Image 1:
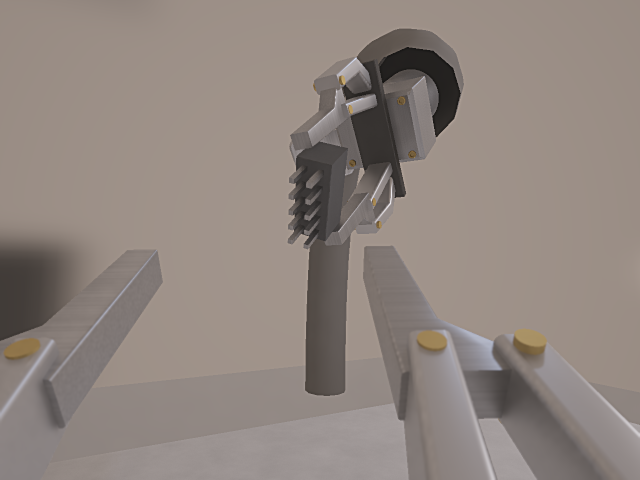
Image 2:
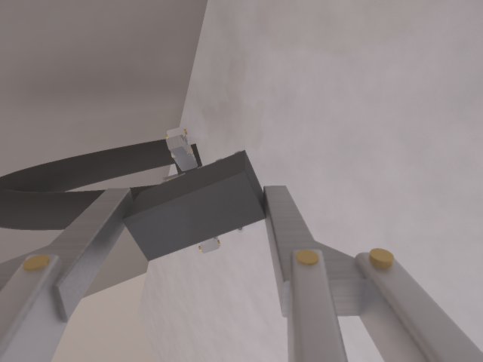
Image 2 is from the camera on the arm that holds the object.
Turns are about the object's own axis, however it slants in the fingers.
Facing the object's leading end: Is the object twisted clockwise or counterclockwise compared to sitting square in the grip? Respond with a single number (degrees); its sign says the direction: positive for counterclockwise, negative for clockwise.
-22
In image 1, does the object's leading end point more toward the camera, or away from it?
Toward
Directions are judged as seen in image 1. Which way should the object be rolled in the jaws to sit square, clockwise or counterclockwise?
Counterclockwise
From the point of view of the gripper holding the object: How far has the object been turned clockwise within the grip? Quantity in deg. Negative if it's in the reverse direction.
-22
